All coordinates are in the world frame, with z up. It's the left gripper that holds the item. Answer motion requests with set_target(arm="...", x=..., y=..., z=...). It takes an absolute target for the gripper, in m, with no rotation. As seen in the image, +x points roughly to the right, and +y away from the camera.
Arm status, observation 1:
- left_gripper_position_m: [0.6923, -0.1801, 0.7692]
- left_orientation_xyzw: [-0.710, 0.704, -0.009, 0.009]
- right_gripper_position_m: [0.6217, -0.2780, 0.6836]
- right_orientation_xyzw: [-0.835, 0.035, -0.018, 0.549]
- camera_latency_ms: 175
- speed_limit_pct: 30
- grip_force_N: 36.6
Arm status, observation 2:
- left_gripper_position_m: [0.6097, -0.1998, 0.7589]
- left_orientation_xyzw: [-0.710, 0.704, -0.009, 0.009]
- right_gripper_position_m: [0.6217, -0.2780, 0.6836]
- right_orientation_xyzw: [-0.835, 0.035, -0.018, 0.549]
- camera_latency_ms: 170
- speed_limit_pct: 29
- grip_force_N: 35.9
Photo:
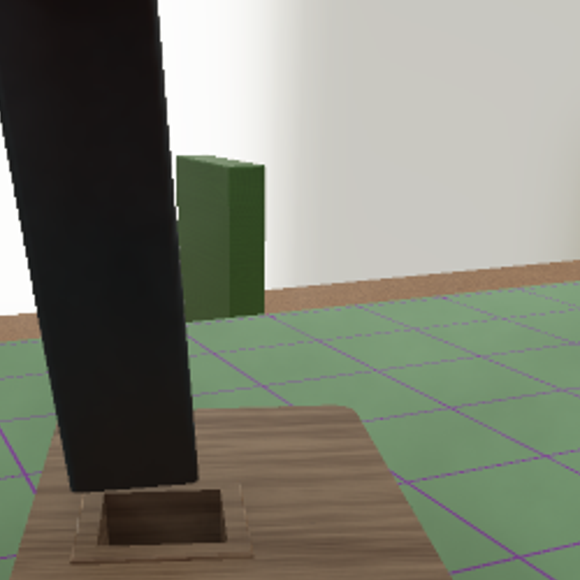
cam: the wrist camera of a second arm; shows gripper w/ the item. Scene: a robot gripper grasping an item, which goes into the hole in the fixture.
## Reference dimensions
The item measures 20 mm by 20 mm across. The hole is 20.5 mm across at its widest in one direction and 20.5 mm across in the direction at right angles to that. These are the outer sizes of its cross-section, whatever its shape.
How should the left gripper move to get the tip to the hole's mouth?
set_target(arm="left", x=0.6136, y=-0.2029, z=0.7500)

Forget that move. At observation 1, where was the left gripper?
[0.6923, -0.1801, 0.7692]

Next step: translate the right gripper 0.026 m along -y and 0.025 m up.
set_target(arm="right", x=0.6217, y=-0.3040, z=0.7086)

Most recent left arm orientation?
[-0.710, 0.704, -0.009, 0.009]
